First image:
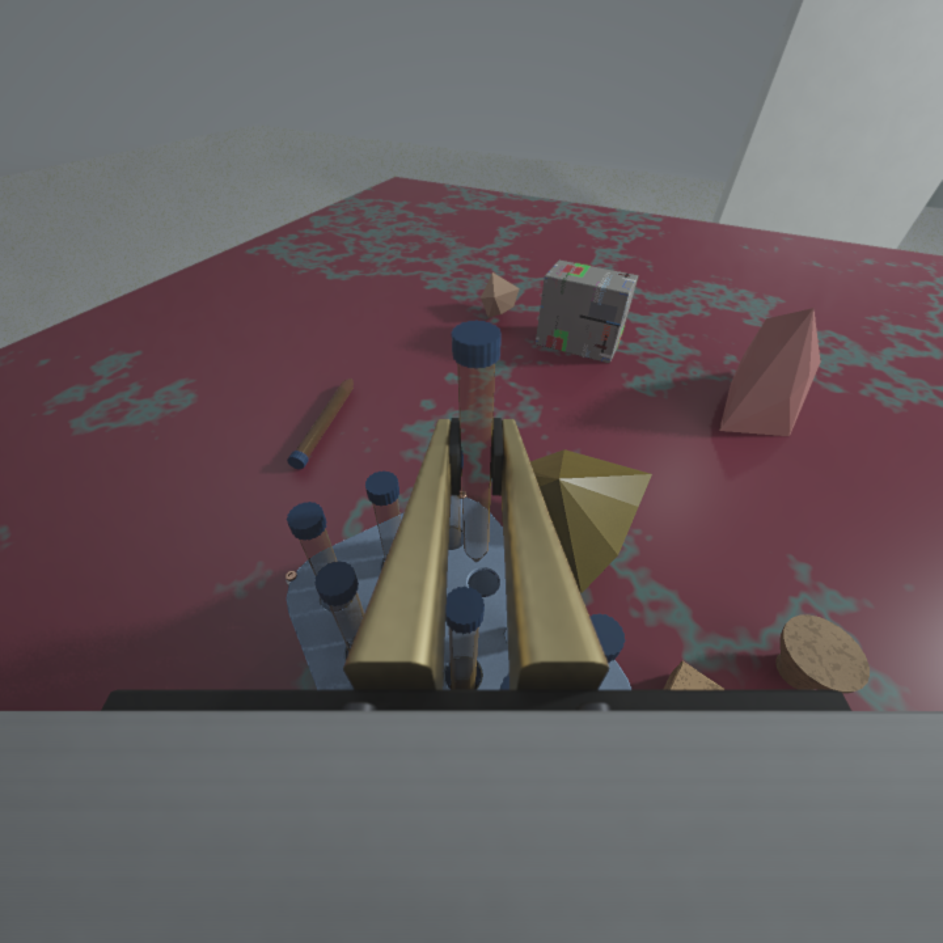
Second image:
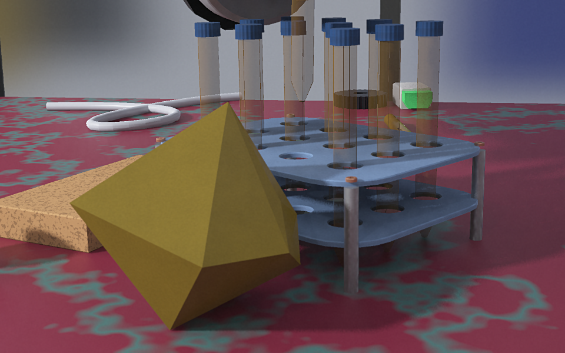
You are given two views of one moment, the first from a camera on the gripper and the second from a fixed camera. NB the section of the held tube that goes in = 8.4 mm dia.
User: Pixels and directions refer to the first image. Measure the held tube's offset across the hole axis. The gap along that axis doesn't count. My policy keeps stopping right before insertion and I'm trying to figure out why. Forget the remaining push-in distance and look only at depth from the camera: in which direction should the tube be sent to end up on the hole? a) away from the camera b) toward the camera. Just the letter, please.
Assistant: a
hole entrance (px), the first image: (483, 581)
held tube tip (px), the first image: (476, 559)
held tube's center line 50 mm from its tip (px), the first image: (476, 458)
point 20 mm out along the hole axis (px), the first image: (485, 553)
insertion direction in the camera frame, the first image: [-0.03, 0.71, 0.71]
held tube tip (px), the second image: (301, 101)
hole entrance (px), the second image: (295, 155)
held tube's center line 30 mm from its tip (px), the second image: (302, 21)
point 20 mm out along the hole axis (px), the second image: (295, 103)
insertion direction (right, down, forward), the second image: [0.02, 0.97, 0.24]
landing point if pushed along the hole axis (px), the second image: (302, 153)
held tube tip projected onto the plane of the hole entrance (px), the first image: (474, 588)

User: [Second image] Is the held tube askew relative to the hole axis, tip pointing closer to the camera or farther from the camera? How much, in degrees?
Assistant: 0°

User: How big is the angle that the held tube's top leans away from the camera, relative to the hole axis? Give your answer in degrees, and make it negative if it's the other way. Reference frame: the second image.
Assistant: 0
